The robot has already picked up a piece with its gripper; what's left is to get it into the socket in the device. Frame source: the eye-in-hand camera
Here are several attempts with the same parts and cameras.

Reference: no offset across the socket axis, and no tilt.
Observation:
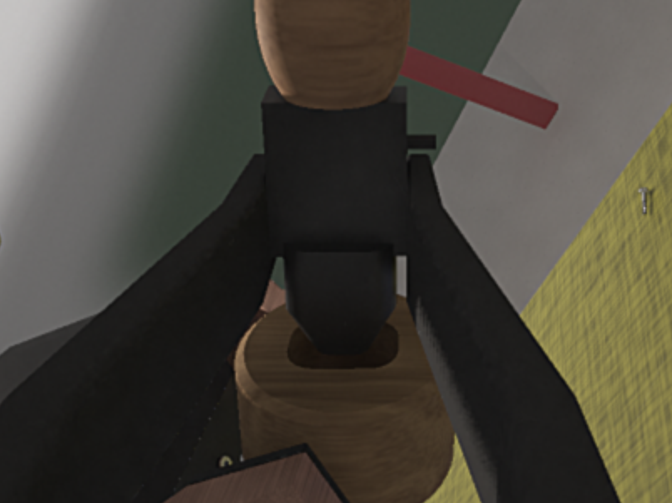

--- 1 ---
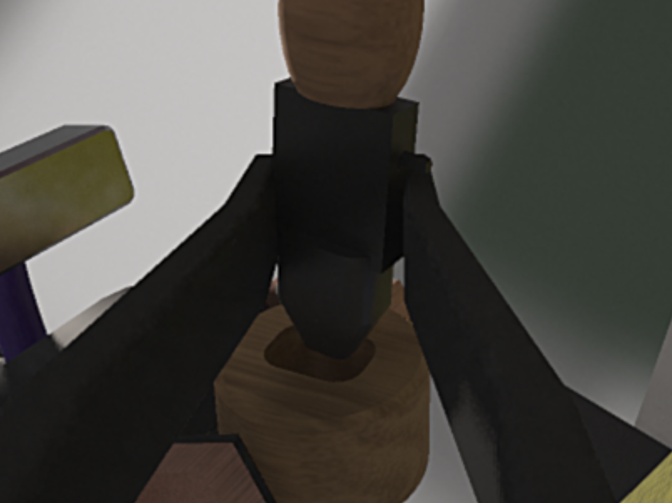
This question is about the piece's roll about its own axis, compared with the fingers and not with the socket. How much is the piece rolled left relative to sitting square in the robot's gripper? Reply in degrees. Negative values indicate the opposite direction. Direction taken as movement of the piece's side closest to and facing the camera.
30
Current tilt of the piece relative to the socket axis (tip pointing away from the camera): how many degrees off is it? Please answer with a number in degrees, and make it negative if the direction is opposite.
-1
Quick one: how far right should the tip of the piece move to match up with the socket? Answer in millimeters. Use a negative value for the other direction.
-2
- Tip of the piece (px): (331, 344)

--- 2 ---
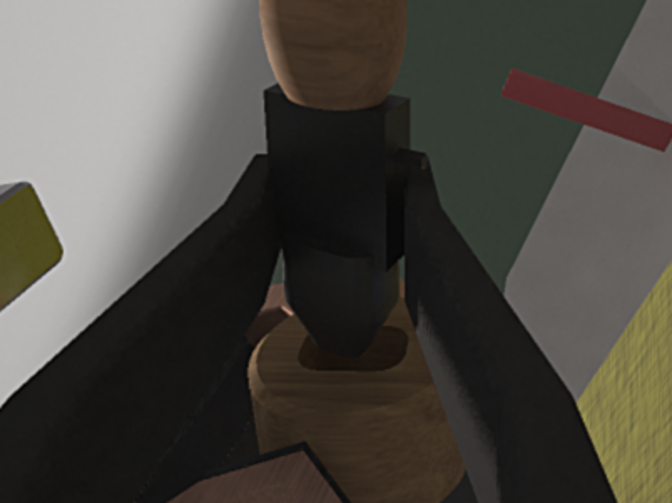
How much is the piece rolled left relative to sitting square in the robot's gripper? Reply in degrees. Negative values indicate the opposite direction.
28
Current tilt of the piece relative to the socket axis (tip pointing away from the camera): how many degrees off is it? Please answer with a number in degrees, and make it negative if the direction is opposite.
3
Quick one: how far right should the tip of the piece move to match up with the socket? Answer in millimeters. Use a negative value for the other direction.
2
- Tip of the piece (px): (343, 343)

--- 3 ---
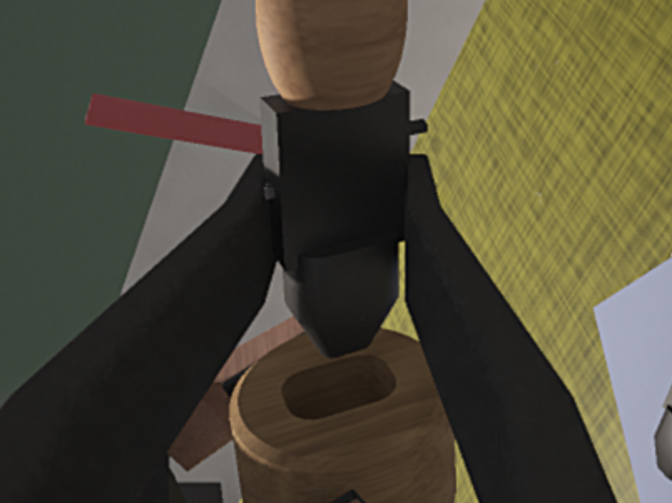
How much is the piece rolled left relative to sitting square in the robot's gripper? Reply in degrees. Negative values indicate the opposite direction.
-27
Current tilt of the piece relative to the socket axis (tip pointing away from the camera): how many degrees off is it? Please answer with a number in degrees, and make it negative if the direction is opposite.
1
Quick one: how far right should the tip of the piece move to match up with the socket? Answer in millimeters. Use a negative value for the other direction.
-2
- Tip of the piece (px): (343, 343)

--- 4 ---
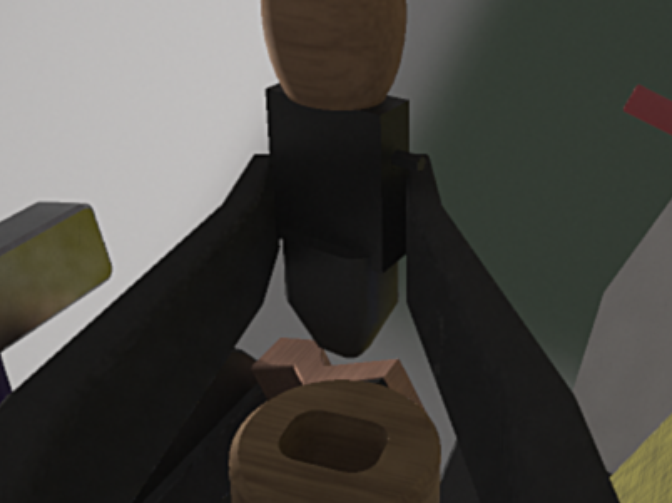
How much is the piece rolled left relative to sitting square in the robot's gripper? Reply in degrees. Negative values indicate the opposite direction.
32
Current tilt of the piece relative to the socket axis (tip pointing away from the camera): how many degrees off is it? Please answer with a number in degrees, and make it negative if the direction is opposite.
1
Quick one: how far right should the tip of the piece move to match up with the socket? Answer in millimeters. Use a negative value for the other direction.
-2
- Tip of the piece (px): (343, 343)

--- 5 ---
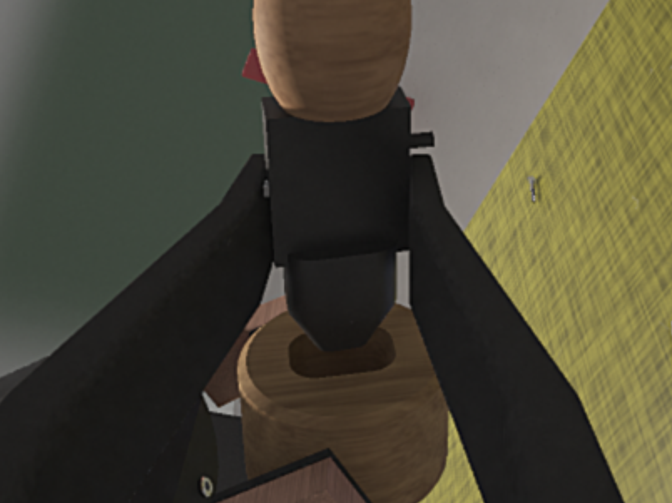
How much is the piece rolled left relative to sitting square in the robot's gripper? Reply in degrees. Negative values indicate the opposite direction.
-13
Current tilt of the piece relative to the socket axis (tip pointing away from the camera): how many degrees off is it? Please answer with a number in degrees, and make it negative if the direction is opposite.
5
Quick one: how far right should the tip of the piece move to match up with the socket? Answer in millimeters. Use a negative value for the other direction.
0
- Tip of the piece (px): (341, 337)

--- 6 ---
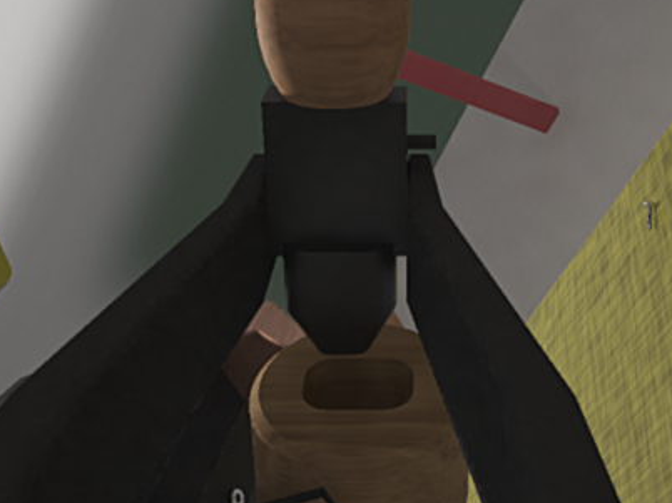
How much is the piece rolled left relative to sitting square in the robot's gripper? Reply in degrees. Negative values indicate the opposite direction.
0
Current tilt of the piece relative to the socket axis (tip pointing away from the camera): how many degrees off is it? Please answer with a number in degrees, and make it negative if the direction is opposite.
0
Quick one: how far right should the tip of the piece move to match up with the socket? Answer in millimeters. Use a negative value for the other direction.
3
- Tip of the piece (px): (343, 343)

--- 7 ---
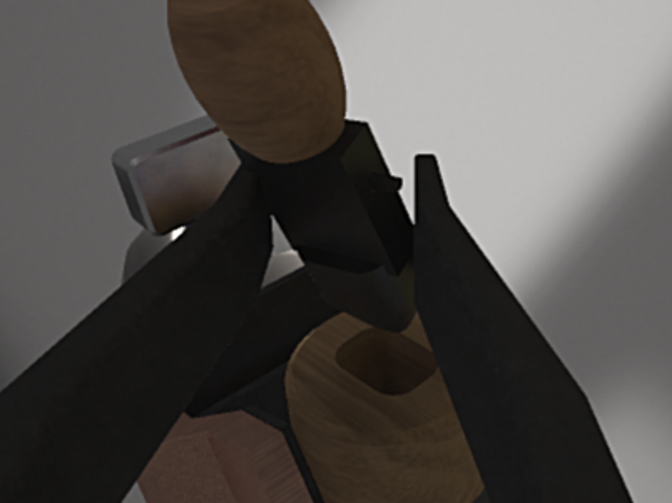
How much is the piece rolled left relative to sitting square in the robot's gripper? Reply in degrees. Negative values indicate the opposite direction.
29
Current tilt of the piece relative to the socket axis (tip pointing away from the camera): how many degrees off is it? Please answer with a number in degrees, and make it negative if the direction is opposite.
13
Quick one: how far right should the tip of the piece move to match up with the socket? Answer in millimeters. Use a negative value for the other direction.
-2
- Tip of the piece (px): (391, 314)
